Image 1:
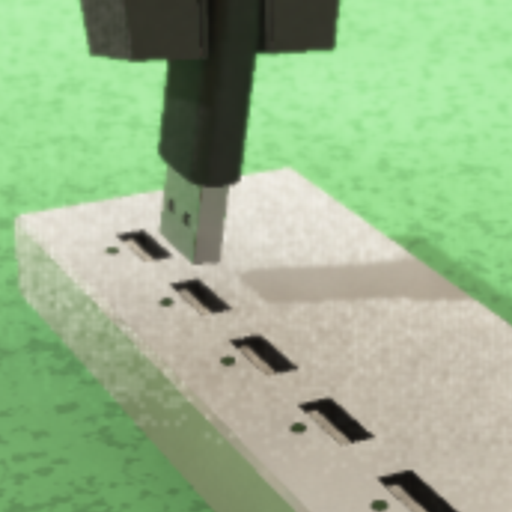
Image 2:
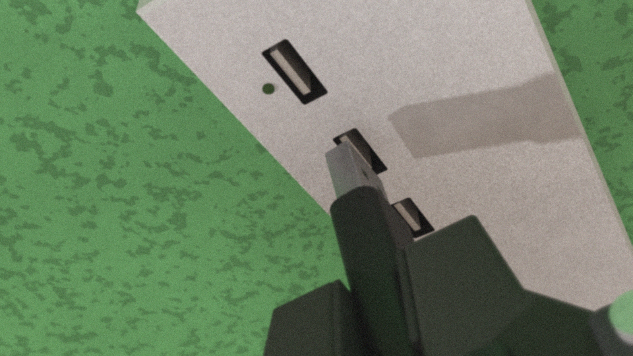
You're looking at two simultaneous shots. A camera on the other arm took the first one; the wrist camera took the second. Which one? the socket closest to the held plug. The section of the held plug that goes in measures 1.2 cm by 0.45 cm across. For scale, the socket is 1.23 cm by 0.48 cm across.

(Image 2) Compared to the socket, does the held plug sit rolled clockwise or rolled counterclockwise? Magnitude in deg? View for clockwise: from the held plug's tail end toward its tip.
Counterclockwise, 1 degree

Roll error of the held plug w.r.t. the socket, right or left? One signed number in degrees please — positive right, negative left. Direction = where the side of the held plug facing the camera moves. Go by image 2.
-1

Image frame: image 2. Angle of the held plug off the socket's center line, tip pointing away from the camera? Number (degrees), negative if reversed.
2

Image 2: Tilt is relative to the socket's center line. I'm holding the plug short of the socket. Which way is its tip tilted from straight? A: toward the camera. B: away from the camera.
B

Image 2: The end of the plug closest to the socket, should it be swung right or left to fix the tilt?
It should be swung right.

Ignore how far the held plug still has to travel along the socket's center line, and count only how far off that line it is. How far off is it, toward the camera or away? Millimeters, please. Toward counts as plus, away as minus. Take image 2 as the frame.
+3.2 mm

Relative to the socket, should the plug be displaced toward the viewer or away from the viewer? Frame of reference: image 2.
Away from the viewer

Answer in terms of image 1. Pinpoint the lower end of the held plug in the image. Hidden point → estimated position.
(188, 248)

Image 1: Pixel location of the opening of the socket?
(200, 296)

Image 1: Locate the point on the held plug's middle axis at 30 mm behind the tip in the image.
(213, 43)

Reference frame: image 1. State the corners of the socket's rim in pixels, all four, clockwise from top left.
(168, 284), (198, 278), (233, 309), (202, 316)

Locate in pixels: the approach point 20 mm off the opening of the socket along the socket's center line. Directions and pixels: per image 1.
(196, 164)

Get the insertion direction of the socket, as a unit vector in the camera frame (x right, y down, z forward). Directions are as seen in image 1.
[0.01, 0.88, 0.47]

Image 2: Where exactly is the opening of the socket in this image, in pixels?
(360, 154)

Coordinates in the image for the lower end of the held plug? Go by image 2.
(353, 167)

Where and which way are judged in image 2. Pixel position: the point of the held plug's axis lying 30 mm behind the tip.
(401, 314)

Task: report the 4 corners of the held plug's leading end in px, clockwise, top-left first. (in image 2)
(323, 153), (346, 138), (381, 180), (359, 192)

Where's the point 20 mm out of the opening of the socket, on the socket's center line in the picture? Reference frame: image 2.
(371, 243)

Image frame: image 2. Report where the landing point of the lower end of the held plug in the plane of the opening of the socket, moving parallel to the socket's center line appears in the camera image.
(350, 142)

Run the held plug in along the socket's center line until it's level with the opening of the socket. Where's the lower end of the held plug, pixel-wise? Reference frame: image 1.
(190, 287)

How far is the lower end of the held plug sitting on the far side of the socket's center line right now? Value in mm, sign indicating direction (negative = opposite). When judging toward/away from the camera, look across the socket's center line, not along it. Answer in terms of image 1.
3.2

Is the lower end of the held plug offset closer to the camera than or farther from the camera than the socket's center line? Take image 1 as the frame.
Farther
